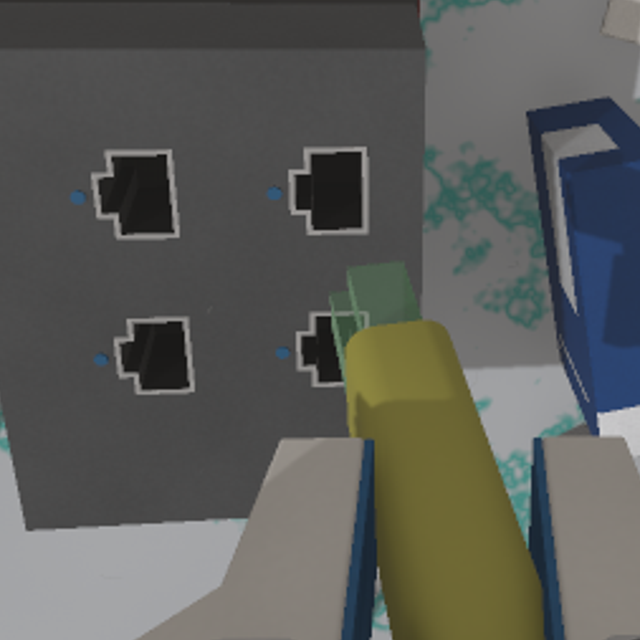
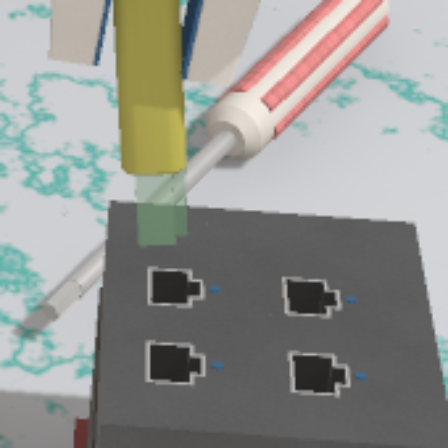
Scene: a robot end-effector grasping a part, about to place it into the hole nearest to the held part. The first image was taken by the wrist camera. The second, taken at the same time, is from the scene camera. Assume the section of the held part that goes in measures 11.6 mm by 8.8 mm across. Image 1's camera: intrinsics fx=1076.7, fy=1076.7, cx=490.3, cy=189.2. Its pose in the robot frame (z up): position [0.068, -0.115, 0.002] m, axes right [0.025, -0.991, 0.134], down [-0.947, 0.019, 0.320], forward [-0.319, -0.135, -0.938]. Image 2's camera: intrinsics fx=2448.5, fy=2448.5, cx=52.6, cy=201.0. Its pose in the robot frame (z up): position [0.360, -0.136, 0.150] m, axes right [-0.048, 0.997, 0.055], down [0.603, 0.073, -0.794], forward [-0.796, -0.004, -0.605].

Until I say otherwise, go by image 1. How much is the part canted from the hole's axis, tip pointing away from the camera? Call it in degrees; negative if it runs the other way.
-1.9
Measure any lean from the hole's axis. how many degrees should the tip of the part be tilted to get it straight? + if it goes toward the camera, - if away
-1.9°
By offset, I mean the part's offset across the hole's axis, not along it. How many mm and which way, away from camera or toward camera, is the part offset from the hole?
2 mm away from the camera.
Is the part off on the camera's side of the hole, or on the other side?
the other side
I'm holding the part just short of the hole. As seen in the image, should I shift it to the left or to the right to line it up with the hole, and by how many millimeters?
To the left, 5 mm
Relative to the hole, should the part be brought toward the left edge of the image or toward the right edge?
It should be brought toward the left edge.
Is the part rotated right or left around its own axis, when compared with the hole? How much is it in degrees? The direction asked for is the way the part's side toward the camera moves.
1.5° left
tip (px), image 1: [376, 303]
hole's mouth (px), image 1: [336, 191]
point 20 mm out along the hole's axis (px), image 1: [337, 263]
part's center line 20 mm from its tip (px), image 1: [406, 409]
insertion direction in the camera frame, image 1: [-0.13, -0.45, 0.88]
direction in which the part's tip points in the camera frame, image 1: [-0.25, -0.47, 0.85]
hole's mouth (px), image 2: [170, 363]
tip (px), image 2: [156, 231]
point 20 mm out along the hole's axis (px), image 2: [179, 269]
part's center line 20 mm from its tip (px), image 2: [152, 130]
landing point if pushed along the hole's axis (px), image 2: [144, 356]
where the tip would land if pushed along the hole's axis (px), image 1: [369, 202]
